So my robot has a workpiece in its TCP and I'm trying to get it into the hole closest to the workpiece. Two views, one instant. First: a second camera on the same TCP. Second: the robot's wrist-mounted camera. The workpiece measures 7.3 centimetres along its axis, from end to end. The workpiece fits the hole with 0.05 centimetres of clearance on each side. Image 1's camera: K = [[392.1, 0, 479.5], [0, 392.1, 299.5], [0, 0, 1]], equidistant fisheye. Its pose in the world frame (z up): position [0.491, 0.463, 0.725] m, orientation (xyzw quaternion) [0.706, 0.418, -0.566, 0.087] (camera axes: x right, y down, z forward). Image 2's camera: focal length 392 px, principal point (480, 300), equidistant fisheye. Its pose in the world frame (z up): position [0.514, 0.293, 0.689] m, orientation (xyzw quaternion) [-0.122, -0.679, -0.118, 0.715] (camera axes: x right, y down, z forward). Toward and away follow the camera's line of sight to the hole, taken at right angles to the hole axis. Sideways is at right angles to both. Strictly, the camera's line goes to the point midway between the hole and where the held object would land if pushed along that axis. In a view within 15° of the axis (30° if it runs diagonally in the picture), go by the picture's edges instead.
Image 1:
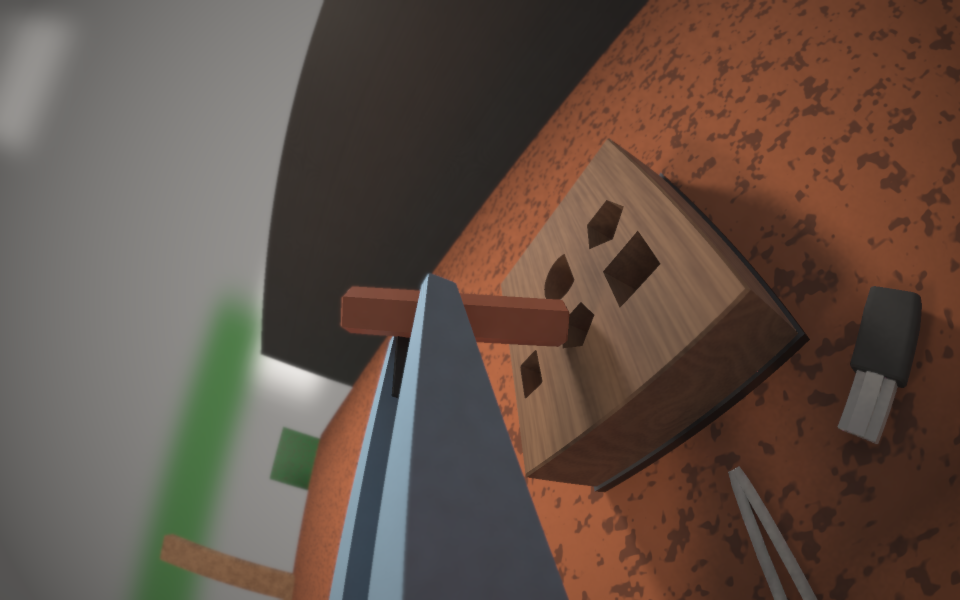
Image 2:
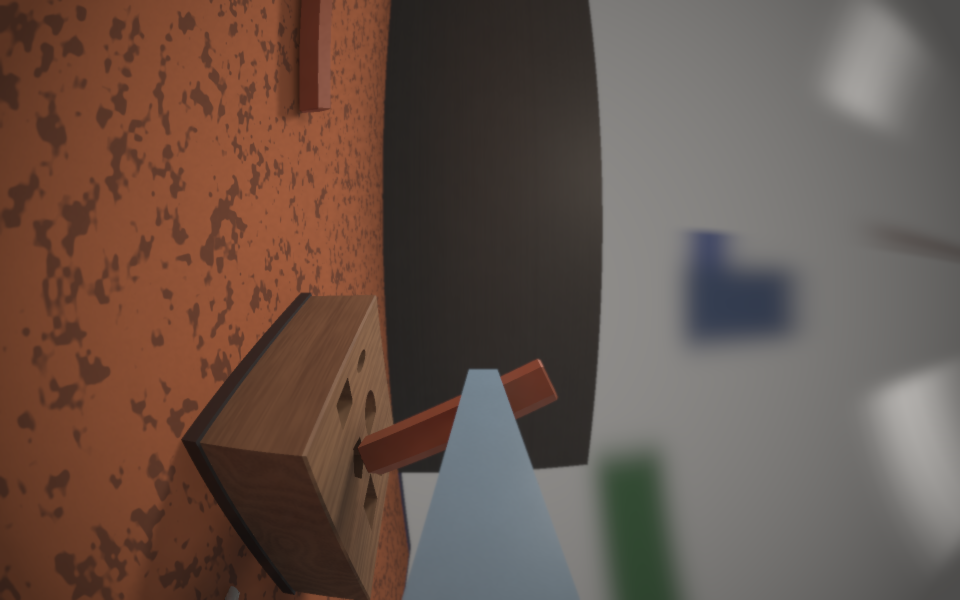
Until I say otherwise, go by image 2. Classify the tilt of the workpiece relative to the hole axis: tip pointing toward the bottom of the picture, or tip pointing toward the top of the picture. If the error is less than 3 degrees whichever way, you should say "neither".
Down

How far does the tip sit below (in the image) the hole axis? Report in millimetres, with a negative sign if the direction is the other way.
-1

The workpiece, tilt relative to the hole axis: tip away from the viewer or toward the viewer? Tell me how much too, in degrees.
16.5 degrees away

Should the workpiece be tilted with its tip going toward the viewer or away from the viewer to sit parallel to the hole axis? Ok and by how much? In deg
16.5 degrees toward

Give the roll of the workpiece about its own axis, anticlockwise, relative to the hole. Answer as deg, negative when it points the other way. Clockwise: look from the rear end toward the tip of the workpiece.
0.0
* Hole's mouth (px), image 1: (576, 326)
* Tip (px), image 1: (564, 324)
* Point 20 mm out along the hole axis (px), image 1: (528, 306)
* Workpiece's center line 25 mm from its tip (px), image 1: (489, 320)
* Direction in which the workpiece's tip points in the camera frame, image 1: [1.00, 0.06, 0.02]
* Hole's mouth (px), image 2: (358, 459)
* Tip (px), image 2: (369, 457)
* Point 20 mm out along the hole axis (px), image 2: (410, 460)
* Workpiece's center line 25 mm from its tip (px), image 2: (425, 434)
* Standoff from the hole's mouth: 4 mm
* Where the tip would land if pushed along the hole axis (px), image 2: (358, 456)
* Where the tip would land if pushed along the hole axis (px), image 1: (574, 328)

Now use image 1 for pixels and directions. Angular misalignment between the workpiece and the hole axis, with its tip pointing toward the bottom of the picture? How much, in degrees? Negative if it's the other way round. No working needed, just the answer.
-18.8

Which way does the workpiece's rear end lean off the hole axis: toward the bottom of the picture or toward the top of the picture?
Down
